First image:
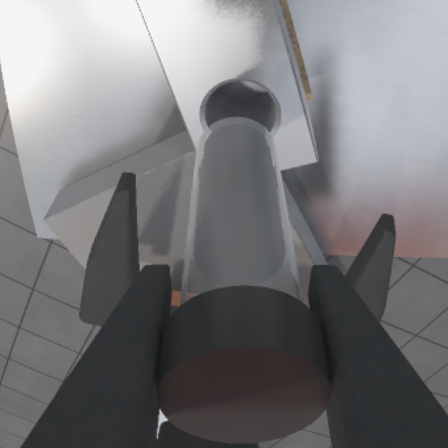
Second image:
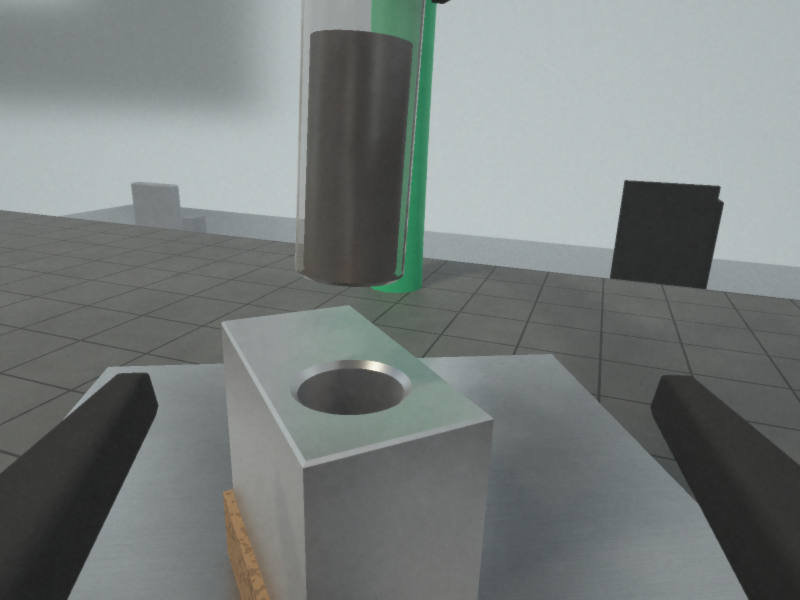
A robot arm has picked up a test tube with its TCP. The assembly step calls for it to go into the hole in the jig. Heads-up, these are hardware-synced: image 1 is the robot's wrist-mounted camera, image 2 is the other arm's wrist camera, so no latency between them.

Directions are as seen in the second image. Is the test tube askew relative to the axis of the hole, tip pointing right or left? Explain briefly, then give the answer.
Tip at (349, 274)
50 mm back along its center line: (362, 27)
If it were straight, that would be at (350, 24)
The difference has a component of 12.7 px right
At about 5.16 px/mm, that's 12.7 / 5.16 = 2.5 mm
Its rear end leans asin(2.5 / 50) = 3° that way, so its tip points left
Answer: Left
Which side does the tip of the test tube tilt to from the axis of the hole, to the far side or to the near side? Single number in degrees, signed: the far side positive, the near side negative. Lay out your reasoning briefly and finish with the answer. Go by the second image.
Tip at (349, 274)
50 mm back along its center line: (362, 27)
If it were straight, that would be at (350, 24)
The difference has a component of 1.6 px to the far side
At about 0.82 px/mm, that's 1.6 / 0.82 = 2.0 mm
Its rear end leans asin(2.0 / 50) = 2° that way, so its tip points to the near side
Answer: -2
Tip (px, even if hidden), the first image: (236, 152)
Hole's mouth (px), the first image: (240, 116)
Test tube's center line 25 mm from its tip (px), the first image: (237, 198)
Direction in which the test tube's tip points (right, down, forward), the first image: [-0.02, -0.54, 0.84]
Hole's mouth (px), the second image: (351, 384)
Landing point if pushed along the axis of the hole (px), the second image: (349, 383)
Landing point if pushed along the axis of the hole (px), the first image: (239, 114)
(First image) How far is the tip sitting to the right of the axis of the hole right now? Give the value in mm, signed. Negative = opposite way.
-0.4
